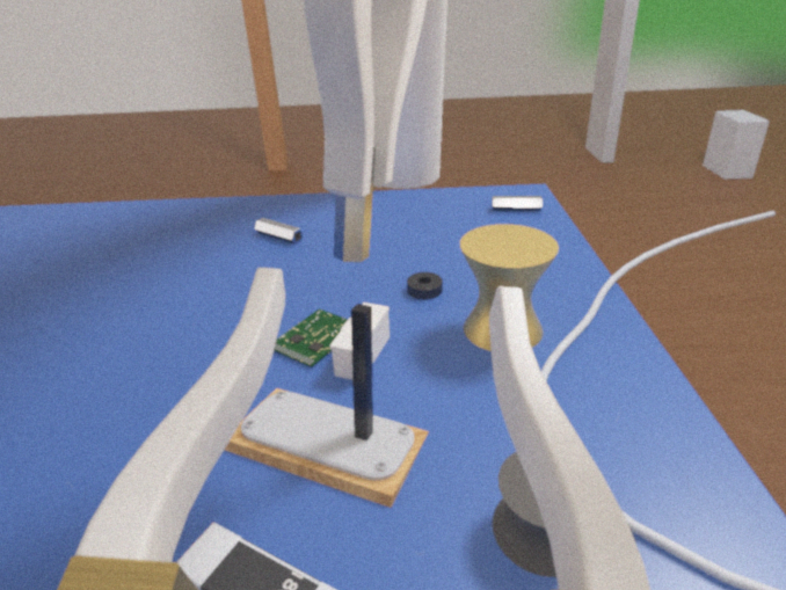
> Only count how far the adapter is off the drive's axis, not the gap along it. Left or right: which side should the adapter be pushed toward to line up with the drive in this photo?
right

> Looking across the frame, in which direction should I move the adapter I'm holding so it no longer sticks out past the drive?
To the right.

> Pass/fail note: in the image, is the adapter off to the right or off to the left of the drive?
Off to the left

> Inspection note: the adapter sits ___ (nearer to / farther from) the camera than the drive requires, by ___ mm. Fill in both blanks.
Nearer to, 3.7 mm

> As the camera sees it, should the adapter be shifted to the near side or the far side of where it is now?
the far side

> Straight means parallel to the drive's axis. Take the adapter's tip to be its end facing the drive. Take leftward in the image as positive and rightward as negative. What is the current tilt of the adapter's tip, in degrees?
4°

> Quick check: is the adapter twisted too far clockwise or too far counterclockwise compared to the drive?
clockwise

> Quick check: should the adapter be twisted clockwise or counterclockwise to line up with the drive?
counterclockwise
